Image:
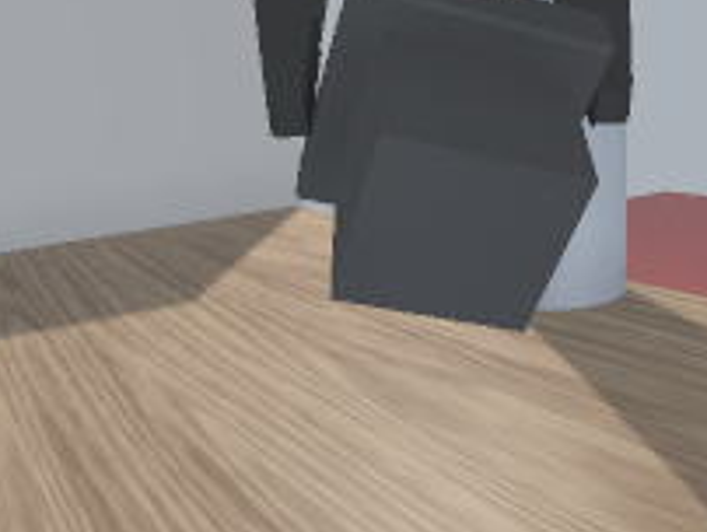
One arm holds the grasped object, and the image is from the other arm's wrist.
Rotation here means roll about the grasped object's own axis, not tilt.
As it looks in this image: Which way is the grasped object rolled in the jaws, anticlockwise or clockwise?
clockwise

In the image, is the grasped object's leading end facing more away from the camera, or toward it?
toward

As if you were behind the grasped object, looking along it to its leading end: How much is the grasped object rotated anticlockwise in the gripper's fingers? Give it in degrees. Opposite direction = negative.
18

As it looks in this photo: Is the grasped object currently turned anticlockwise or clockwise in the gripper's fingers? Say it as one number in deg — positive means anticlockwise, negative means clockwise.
-18
